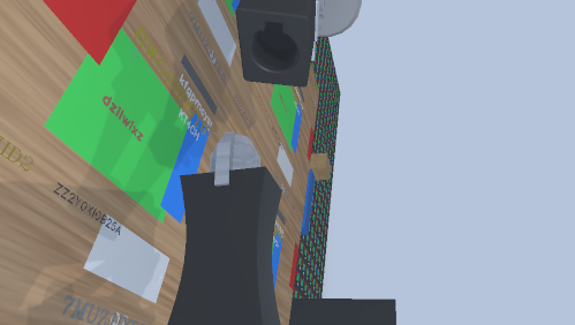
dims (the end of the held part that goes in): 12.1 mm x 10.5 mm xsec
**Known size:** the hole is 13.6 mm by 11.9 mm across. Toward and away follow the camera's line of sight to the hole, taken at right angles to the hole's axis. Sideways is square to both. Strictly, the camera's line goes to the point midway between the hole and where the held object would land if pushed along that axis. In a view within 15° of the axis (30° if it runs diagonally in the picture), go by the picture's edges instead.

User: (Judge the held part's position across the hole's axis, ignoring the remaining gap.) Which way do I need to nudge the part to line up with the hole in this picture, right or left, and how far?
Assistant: Right, 2.4 mm
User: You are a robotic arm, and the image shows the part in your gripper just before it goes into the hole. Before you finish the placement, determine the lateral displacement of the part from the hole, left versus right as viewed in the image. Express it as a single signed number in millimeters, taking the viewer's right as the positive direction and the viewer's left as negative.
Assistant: -2.4 mm
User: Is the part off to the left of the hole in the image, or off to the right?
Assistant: It's off to the left.
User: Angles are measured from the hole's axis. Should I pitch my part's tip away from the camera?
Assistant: Yes.
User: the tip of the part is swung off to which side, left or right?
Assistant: left
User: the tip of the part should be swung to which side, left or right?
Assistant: right
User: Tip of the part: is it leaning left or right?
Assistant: Left.
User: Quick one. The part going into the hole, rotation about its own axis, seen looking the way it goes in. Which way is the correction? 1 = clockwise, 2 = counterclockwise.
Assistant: 1
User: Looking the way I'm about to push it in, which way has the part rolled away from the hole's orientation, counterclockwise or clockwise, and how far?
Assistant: Counterclockwise, 12°.
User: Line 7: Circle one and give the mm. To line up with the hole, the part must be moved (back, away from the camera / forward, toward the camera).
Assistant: Forward, toward the camera, 9.2 mm
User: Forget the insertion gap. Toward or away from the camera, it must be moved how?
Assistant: Toward the camera
